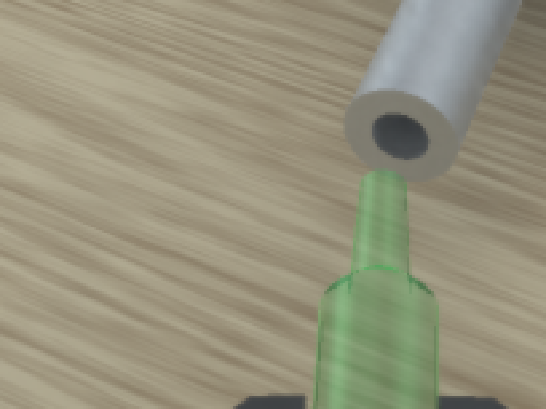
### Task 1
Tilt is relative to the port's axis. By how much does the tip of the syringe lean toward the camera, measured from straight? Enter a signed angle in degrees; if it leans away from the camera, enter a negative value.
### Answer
-6°
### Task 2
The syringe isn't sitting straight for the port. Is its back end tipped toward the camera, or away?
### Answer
Toward
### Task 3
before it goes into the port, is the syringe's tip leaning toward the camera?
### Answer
no
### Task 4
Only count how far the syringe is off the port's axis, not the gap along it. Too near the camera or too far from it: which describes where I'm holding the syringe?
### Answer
Too near the camera.
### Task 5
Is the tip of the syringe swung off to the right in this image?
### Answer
No.
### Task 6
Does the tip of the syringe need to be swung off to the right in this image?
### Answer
Yes.
